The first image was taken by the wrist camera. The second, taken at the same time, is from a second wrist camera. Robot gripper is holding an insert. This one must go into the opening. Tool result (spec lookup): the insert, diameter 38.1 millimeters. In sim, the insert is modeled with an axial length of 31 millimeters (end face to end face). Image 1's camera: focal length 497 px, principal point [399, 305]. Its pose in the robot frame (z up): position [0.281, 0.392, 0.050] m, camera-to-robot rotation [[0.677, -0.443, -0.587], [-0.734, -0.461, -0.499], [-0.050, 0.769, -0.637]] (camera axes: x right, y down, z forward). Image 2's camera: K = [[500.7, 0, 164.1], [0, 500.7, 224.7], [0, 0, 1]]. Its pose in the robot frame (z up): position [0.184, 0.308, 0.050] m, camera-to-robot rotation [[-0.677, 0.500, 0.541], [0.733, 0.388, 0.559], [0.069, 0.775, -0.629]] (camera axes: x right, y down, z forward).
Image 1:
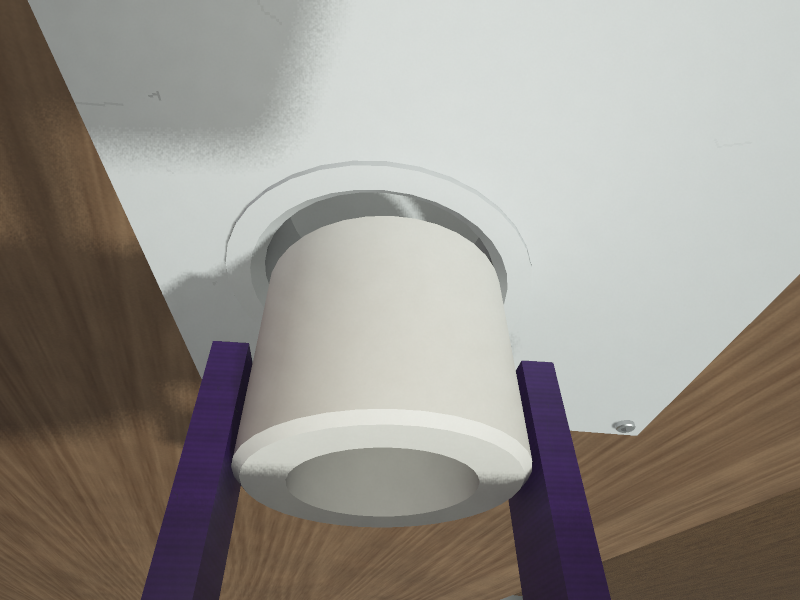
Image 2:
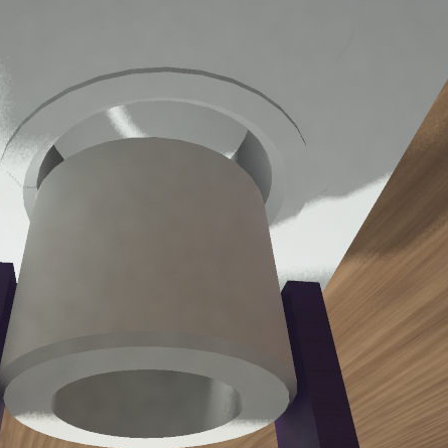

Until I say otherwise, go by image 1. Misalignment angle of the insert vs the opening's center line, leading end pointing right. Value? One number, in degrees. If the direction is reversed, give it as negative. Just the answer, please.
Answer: -3.4
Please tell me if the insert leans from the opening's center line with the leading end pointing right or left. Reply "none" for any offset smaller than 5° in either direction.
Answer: none
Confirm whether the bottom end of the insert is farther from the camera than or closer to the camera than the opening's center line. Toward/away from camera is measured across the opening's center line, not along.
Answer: closer
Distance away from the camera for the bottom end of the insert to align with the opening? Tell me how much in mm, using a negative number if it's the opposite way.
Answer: 1.3
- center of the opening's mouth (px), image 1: [378, 293]
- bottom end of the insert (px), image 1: [385, 303]
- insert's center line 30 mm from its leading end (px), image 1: [383, 483]
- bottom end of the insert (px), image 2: [149, 224]
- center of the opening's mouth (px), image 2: [156, 204]
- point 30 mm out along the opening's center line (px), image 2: [170, 375]
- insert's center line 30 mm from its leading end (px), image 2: [147, 404]
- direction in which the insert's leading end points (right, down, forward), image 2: [-0.01, -0.77, 0.63]
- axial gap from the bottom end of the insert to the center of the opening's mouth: 3.3 mm
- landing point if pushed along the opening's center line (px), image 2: [148, 209]
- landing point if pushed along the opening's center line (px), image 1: [386, 288]
